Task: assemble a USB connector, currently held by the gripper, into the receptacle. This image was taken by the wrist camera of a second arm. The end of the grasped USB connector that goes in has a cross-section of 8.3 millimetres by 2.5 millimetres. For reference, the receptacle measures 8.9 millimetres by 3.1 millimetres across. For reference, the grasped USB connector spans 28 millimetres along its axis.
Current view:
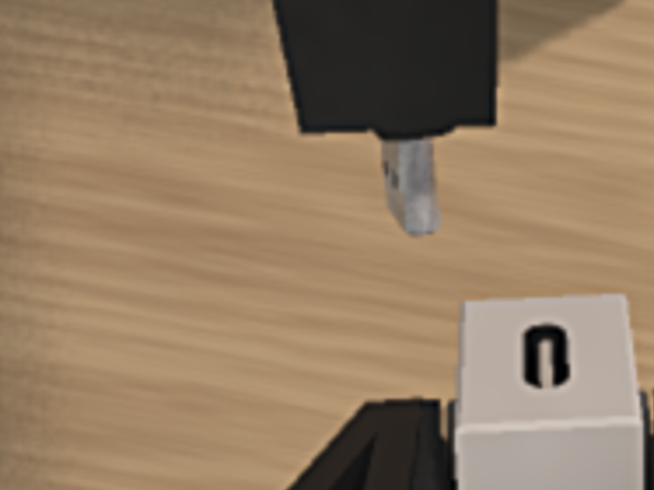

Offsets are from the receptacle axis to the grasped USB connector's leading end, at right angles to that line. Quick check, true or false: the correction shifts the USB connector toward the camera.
True
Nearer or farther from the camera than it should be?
farther
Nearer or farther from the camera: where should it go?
nearer
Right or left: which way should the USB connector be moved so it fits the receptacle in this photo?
right
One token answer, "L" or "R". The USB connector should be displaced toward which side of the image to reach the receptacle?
R
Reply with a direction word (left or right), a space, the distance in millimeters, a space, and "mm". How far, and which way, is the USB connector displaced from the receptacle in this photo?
left 8 mm
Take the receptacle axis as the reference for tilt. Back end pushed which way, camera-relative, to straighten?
Toward the camera.
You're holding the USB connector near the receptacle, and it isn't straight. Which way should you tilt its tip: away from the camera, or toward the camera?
away
